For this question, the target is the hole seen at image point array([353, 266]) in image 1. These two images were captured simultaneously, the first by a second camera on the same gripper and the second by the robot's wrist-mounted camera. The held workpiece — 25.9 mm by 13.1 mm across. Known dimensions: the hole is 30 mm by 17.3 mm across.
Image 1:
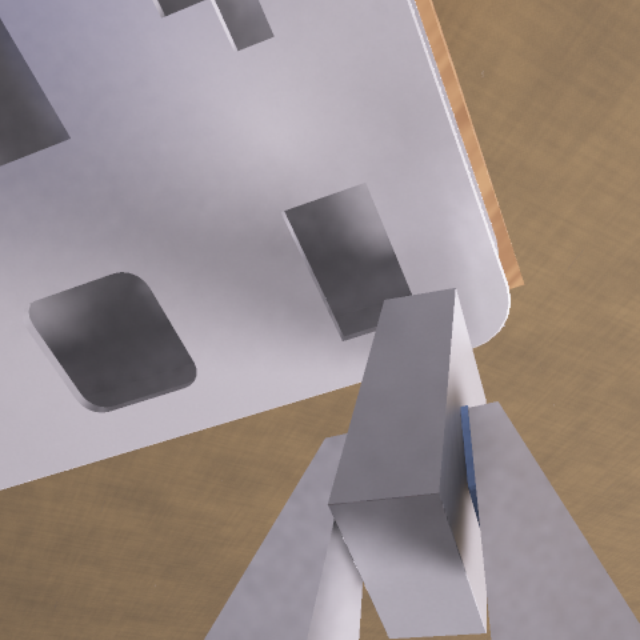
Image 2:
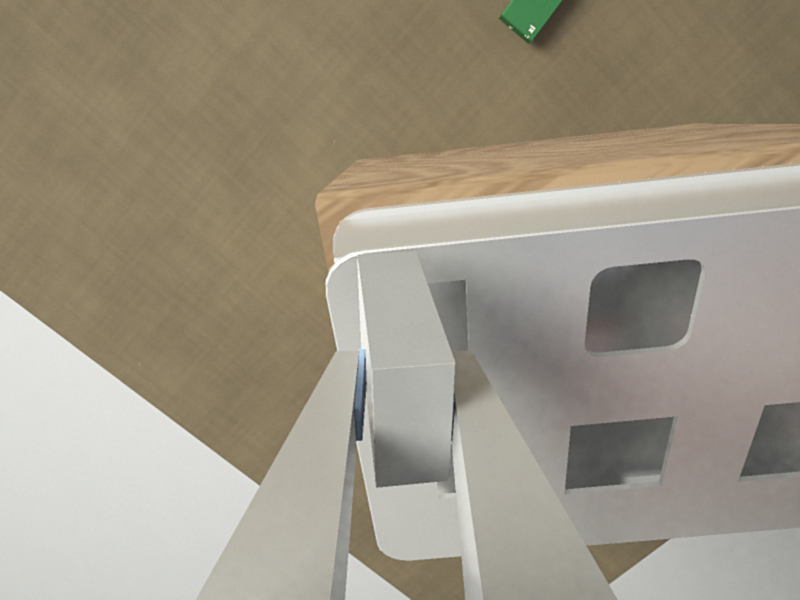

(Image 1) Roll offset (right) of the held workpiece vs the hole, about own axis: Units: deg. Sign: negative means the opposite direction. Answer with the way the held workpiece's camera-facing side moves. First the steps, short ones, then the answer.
Across its tip, its midline runs from (403, 356) to (471, 346)
Matched to the hole, that would run from (404, 359) to (470, 343)
So it's rolled about 6° right
Answer: 6
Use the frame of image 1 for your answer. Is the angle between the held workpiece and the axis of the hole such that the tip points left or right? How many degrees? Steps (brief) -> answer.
Tip at (437, 351)
30 mm back along its center line: (422, 483)
If it were straight, that would be at (438, 470)
The difference has a component of 13.5 px left
At about 7.11 px/mm, that's 13.5 / 7.11 = 1.9 mm
Its tail end leans asin(1.9 / 30) = 4° that way, so its tip points right
Answer: Right, 4 deg
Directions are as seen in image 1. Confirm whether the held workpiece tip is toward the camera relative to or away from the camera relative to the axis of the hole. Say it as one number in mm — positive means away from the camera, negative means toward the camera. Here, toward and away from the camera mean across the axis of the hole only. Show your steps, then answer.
Image 1: tip at (437, 351), hole at (353, 266)
Image 2: tip at (387, 302), hole at (436, 330)
Let g be the gap along the axis, d the offset away from image 1's camera, and s the offset to the right in image 1
s ≈ 17.9 mm
In image 1 it looks 10.8 mm out along the axis: 0.44 g + 0.89 d - 0.16 s = 10.8
In image 2 it looks -8.0 mm out along the axis: 0.59 g - 0.7 d - 0.4 s = -8.0
Solving: g = 10.6 mm, d = 10.1 mm
Answer: 10.1
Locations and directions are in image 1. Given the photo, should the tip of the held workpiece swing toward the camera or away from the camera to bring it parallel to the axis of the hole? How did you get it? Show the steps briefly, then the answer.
Tip at (437, 351)
30 mm back along its center line: (422, 483)
If it were straight, that would be at (438, 470)
The difference has a component of 15.5 px away from the camera
At about 5.56 px/mm, that's 15.5 / 5.56 = 2.8 mm
Its tail end leans asin(2.8 / 30) = 5° that way, so its tip points toward the camera
Answer: Away
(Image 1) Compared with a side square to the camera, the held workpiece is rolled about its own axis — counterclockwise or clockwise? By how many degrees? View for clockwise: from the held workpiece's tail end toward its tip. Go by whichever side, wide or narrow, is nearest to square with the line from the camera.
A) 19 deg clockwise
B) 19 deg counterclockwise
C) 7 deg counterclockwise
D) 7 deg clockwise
B
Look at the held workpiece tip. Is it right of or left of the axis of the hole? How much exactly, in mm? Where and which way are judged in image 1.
Right, 17.9 mm
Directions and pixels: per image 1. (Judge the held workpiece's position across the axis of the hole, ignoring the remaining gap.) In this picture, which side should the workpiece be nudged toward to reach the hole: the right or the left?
It should be nudged toward the left.
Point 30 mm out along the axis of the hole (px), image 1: (327, 350)
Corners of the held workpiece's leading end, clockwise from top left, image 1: (384, 299), (455, 287), (486, 399), (420, 408)
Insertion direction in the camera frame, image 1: [0.02, -0.37, 0.93]
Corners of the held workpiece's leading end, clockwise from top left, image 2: (357, 254), (415, 250), (414, 346), (361, 350)
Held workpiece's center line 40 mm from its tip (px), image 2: (410, 416)
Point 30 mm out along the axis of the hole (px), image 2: (447, 410)
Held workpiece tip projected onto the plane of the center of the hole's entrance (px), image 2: (387, 279)
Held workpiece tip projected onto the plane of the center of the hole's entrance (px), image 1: (436, 322)
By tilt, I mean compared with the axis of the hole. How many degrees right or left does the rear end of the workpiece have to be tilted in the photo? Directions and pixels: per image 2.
6° left.
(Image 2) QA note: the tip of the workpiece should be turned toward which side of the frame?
Right
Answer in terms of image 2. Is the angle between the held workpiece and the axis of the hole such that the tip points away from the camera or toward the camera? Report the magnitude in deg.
Away, 3 deg
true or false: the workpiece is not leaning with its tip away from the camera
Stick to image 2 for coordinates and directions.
false
